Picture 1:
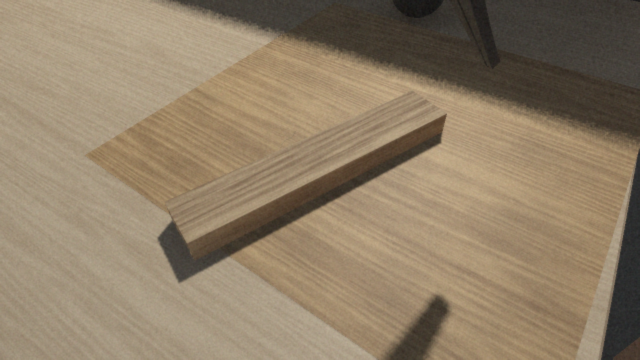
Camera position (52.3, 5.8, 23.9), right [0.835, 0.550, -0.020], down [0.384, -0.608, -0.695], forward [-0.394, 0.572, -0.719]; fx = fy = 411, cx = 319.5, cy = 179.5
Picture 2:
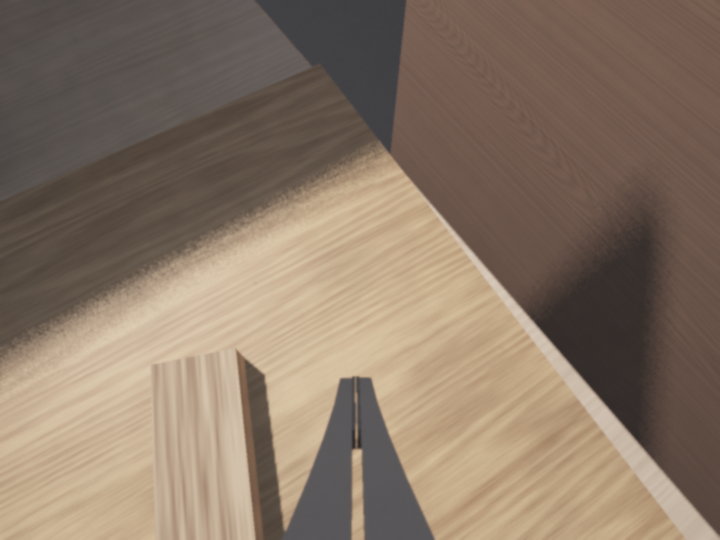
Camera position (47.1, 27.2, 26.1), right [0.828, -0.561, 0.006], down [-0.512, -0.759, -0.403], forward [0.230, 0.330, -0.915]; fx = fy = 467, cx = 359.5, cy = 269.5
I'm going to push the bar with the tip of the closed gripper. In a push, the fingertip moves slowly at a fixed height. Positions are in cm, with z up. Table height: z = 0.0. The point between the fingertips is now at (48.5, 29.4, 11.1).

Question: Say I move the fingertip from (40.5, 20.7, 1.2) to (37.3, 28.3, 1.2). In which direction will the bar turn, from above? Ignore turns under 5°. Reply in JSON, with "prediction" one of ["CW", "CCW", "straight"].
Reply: {"prediction": "CW"}
